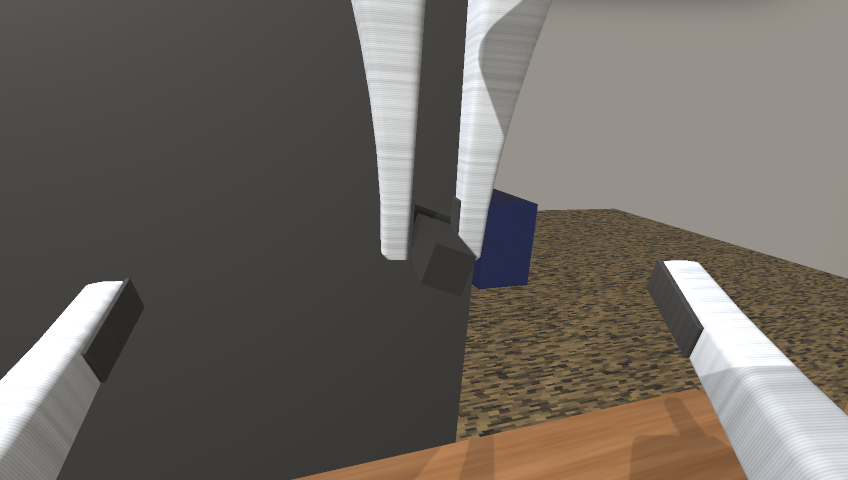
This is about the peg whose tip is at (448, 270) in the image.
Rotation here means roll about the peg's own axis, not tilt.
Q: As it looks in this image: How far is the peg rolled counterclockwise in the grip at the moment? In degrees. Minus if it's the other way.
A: -17

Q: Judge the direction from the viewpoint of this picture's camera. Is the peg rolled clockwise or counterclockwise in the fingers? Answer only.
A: Clockwise

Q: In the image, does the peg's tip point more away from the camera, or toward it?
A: Toward
